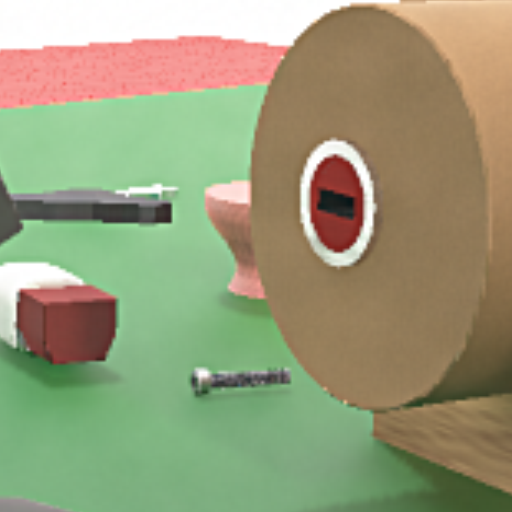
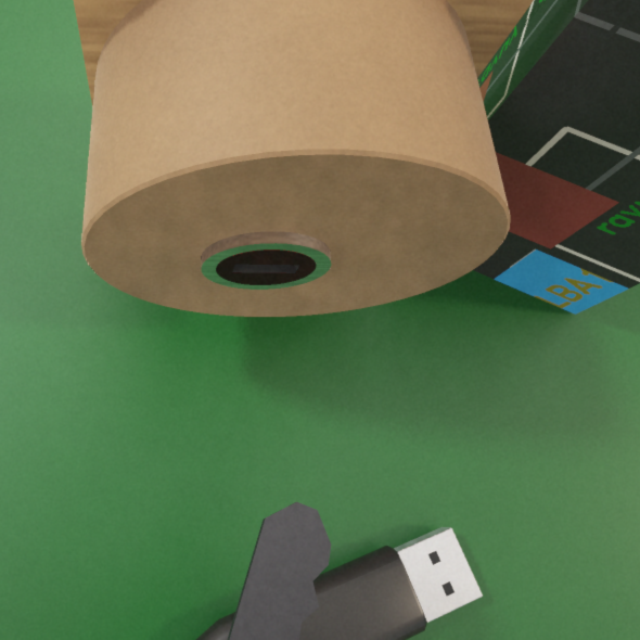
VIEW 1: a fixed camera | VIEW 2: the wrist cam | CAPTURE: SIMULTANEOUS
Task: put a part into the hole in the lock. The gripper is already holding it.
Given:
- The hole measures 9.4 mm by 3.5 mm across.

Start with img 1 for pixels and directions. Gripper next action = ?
Tilt the part's tail end 6 degrees down in the image and 20 degrees toward the camera, pivoting on its tip. Roll it 3 degrees clockwise, as seen from its tail end. Shift the part 0.1 cm down in the image and 0.3 cm away from the camera. Then guide it straight in.
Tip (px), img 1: (170, 211)
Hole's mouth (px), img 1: (336, 203)
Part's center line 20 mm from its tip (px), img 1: (31, 207)
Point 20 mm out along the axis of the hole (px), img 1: (226, 213)
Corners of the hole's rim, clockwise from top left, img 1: (318, 187), (355, 197), (354, 220), (317, 210)
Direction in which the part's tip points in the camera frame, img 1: [0.98, -0.01, 0.21]
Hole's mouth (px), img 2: (265, 268)
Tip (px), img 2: (305, 506)
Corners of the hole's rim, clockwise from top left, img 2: (234, 263), (299, 264), (295, 273), (232, 272)
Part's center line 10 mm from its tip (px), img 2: (281, 595)
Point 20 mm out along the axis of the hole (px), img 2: (273, 409)
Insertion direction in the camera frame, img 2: [-0.02, -0.91, 0.42]
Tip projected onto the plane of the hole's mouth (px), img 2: (288, 265)
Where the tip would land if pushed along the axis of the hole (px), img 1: (349, 197)
